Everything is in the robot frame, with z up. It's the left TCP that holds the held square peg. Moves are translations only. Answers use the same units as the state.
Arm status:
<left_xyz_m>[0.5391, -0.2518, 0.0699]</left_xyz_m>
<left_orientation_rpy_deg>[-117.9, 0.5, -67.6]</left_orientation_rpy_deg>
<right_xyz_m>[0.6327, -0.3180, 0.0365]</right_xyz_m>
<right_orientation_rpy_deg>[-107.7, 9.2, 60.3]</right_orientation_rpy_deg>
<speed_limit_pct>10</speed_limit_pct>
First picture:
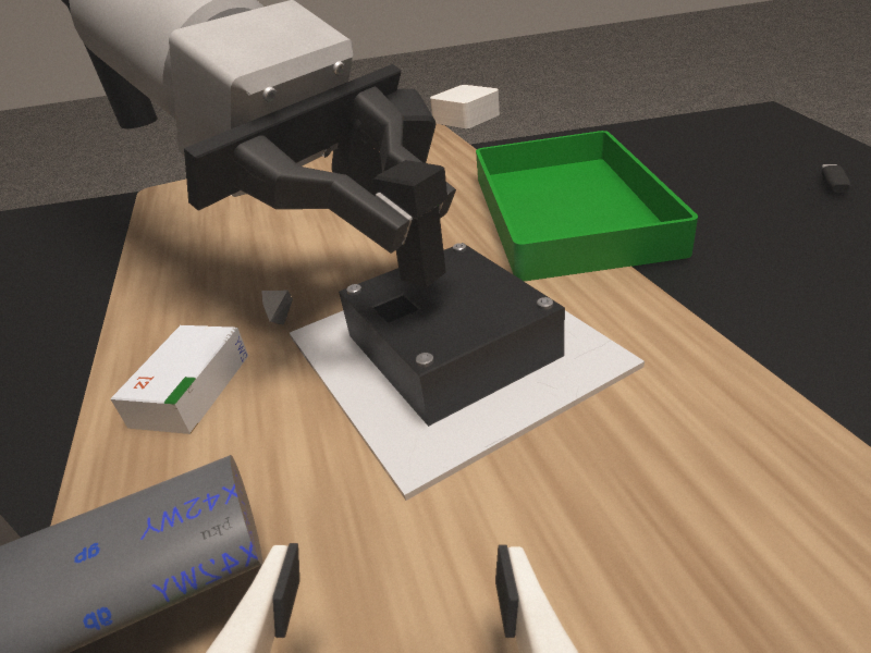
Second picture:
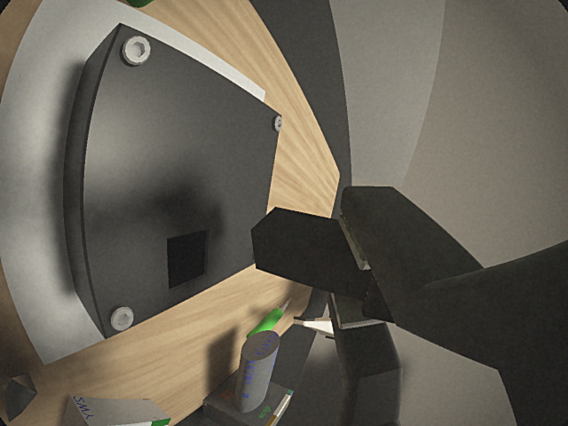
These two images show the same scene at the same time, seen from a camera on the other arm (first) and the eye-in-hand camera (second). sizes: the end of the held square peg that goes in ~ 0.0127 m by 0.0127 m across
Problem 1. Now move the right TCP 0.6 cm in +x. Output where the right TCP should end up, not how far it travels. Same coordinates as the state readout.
[0.6387, -0.3180, 0.0365]
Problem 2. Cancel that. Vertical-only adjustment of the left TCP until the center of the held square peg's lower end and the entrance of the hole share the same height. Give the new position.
[0.5391, -0.2518, 0.0529]
